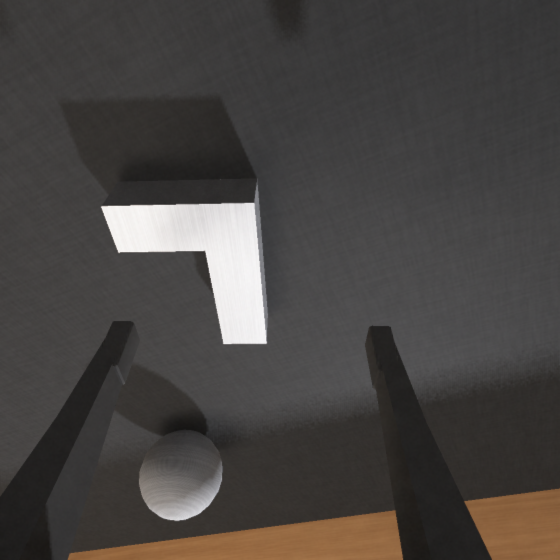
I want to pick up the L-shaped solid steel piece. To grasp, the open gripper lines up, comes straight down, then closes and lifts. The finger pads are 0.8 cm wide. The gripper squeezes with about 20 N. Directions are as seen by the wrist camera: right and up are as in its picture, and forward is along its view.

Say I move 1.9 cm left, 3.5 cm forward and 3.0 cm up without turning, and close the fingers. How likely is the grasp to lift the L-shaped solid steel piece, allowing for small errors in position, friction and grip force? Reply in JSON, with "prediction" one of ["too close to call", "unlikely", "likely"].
{"prediction": "likely"}
